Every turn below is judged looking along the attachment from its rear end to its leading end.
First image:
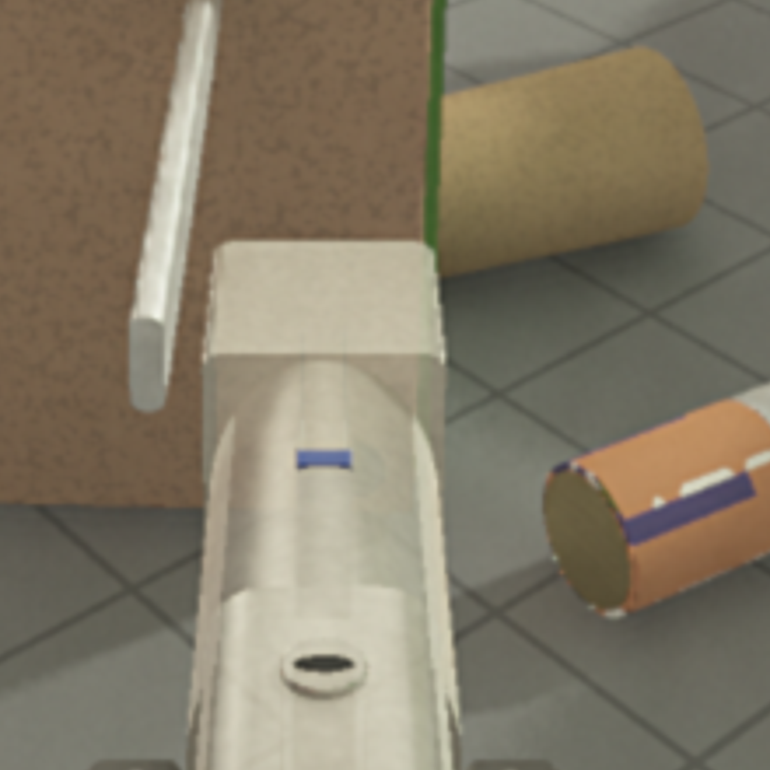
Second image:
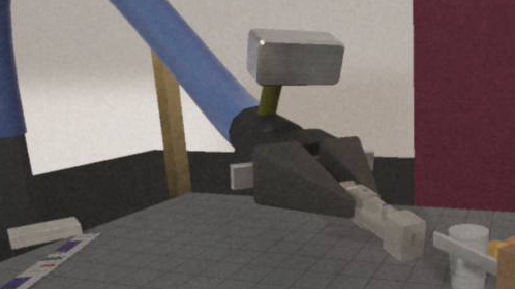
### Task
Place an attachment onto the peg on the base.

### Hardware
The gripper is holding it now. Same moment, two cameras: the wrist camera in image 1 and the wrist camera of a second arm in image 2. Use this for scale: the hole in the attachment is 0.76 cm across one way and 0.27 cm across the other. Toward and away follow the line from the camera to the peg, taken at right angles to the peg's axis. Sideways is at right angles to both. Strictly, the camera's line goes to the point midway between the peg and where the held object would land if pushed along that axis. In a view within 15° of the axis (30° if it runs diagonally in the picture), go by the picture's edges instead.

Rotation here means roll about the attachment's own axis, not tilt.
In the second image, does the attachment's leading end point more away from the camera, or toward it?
toward
